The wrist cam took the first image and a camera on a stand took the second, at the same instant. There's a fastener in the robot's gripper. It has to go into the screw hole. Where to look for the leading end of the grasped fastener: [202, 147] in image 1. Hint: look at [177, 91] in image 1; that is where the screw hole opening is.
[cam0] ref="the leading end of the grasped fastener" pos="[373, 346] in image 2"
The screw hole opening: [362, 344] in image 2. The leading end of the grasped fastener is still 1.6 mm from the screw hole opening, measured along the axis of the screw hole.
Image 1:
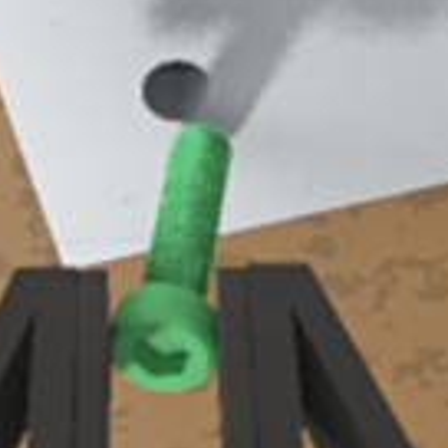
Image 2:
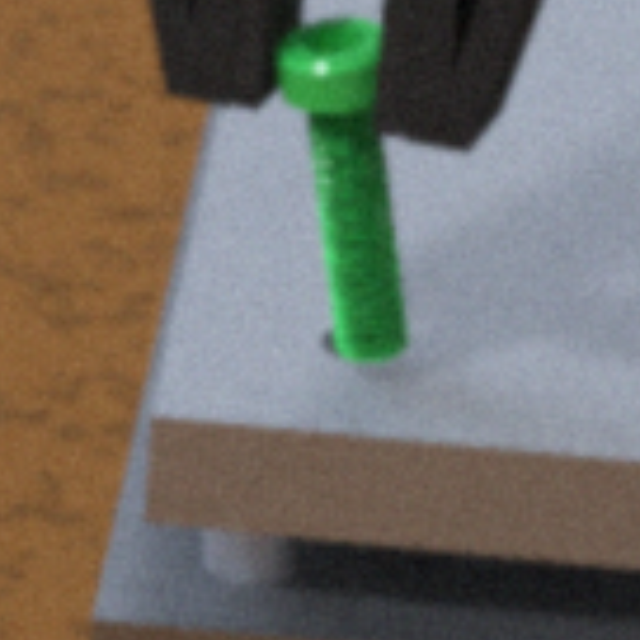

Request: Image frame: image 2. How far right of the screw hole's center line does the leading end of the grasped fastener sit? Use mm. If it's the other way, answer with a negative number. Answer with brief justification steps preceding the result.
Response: Tip at [373, 346], screw hole at [362, 344]
Gap along the axis ≈ 1.6 mm
Pushed straight in, it lands at [371, 372]
Its miss has a component of 10.7 px right
Scale that way ≈ 18.4 px/mm
Offset = 10.7 / 18.4 = 0.6 mm
Final answer: +0.6

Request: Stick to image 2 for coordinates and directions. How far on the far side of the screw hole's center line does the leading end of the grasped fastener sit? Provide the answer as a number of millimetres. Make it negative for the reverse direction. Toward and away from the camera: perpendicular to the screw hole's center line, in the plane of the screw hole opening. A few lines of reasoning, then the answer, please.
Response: Image 2: tip at [373, 346], screw hole at [362, 344]
Image 1: tip at [202, 147], screw hole at [177, 91]
Let g be the gap along the axis, d the offset away from image 2's camera, and s the offset to the right in image 2
s ≈ 0.6 mm
In image 2 it looks -0.1 mm out along the axis: 0.9 g + 0.43 d = -0.1
In image 1 it looks 3.6 mm out along the axis: 0.52 g - 0.83 d - 0.22 s = 3.6
Solving: g = 1.6 mm, d = -3.5 mm
Final answer: -3.5

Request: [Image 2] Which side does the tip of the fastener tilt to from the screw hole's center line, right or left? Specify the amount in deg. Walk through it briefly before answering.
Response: Tip at [373, 346]
10 mm back along its center line: [352, 182]
If it were straight, that would be at [387, 175]
The difference has a component of 34.2 px left
At about 18.83 px/mm, that's 34.2 / 18.83 = 1.8 mm
Its rear end leans asin(1.8 / 10) = 10° that way, so its tip points right
Final answer: right, 10 degrees

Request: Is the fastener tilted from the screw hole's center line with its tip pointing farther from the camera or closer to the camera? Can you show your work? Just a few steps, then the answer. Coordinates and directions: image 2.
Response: If it were straight, the fastener would be seen about 65° from end-on
It's seen about 61° from end-on
Its rear end leans 65 - 61 = 4° closer to the camera, so its tip points farther from the camera
Final answer: farther
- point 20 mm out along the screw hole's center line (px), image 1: [183, 280]
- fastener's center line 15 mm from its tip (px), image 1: [168, 314]
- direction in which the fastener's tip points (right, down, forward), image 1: [0.15, -0.64, 0.75]
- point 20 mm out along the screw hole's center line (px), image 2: [389, 3]
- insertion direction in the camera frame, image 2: [-0.07, 0.94, 0.32]
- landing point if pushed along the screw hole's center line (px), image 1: [201, 134]

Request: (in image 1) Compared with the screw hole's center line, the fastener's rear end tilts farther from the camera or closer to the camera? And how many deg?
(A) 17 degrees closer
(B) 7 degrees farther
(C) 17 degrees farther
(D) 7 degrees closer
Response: B

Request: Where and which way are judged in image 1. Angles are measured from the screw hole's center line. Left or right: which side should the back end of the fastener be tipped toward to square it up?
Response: Right

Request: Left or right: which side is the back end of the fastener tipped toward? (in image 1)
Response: Left
